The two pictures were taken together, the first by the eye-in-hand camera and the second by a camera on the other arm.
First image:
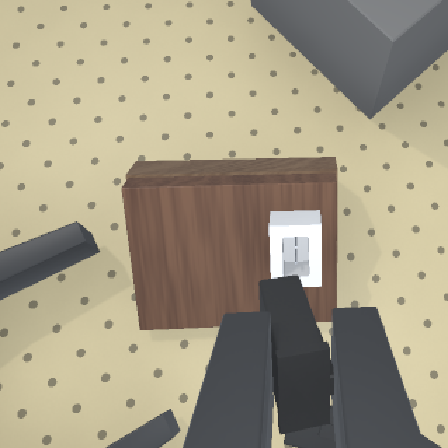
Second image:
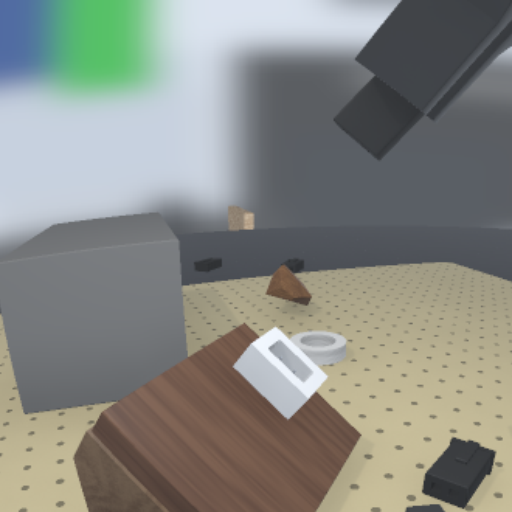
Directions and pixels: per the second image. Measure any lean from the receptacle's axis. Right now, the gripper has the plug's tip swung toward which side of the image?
Left
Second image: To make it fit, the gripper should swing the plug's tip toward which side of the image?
Right
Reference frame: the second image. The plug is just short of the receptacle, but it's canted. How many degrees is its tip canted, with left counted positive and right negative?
+3°
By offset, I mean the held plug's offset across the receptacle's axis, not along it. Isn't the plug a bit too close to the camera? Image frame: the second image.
No
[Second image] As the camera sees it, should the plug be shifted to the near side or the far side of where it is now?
the near side
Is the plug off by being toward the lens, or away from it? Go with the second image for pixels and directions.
Away from the lens, 1.1 mm.
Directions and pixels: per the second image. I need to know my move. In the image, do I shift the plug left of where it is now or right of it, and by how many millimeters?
Right of it, 25.7 mm
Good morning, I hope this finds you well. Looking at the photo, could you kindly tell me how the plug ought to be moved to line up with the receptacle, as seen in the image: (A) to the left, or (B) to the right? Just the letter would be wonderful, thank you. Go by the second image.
B
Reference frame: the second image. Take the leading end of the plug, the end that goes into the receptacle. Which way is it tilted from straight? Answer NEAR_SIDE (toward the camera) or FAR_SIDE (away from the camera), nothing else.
NEAR_SIDE
